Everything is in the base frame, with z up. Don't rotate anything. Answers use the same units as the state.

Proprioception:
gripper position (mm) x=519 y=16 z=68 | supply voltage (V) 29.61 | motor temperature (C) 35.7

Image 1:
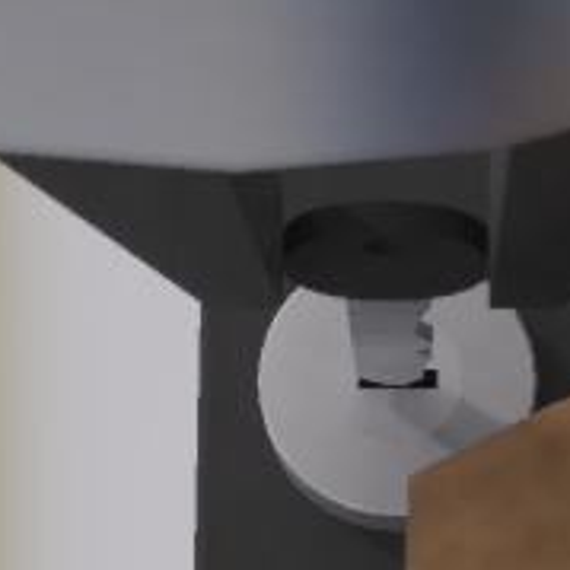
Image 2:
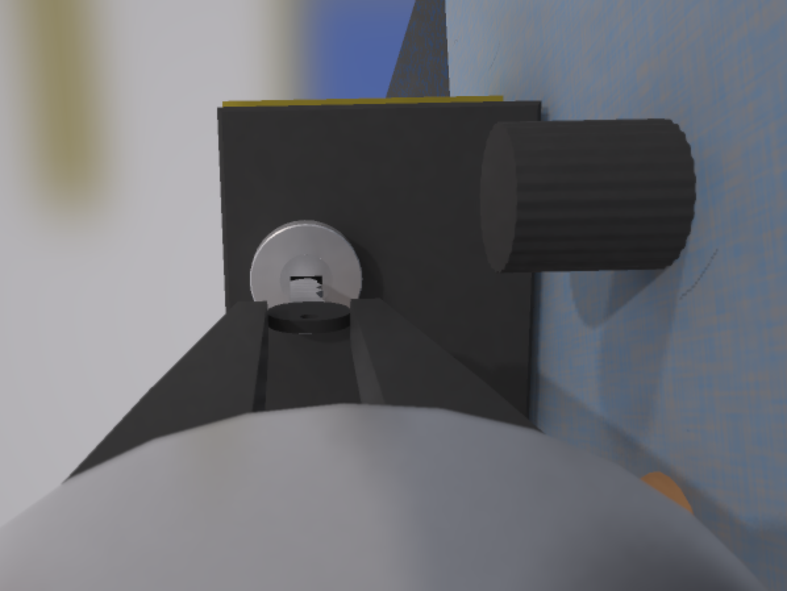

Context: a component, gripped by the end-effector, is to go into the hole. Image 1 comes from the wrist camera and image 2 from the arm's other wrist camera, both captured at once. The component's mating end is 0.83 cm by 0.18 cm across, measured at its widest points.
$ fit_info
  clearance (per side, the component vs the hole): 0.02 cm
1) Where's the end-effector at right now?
x=519 y=16 z=68
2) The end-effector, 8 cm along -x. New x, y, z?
x=439 y=16 z=68
